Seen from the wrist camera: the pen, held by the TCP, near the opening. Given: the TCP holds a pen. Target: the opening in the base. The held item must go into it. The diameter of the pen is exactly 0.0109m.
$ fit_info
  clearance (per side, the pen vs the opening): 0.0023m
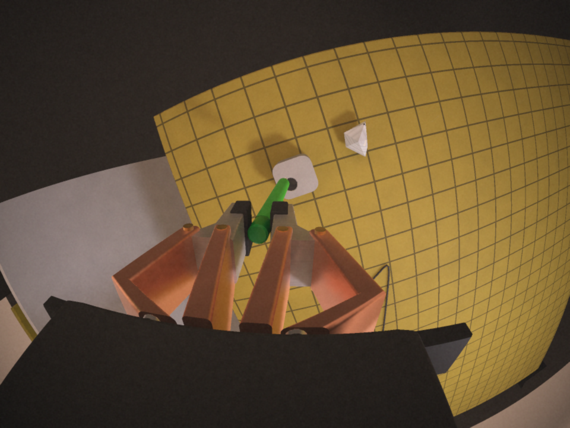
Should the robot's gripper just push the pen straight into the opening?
Not yet. Swing the pen's tail end 3° to the right, pivoting on its leading end. Shift the pen 3 mm to the right and 13 mm toward the bottom of the picture. Then push it straight in.

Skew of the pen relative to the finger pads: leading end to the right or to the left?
right
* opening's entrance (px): (290, 184)
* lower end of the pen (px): (286, 178)
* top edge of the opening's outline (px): (290, 177)
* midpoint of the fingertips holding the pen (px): (262, 222)
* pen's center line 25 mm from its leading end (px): (283, 183)
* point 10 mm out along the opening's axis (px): (290, 186)
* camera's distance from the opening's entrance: 29.6 cm
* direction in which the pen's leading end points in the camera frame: [0.11, -0.32, 0.94]

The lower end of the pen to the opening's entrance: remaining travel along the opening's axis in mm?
Hard to tell from nearly end-on: probably 14 to 45 mm. A look from the side would settle it.
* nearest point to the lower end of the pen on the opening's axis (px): (289, 190)
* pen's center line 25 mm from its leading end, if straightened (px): (284, 182)
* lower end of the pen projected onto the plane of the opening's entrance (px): (287, 173)
